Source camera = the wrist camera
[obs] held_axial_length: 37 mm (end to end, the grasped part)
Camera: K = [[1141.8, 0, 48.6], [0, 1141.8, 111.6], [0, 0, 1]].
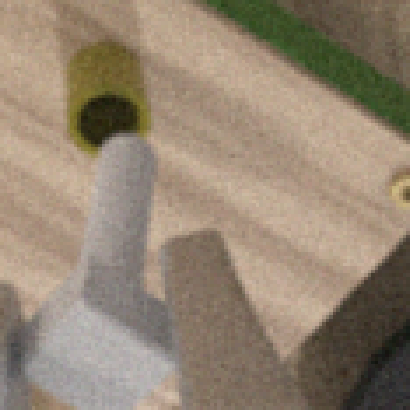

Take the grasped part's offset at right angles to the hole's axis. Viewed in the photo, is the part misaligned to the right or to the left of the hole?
Right
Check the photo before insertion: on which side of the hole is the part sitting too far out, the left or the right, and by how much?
The right, 1.9 mm
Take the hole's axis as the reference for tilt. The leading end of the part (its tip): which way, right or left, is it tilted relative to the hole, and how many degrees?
Right, 8.4°
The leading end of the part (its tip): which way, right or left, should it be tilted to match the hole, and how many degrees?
Left, 8.4°
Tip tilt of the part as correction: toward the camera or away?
As correction, the tip should be tilted 1.7° away from the camera.
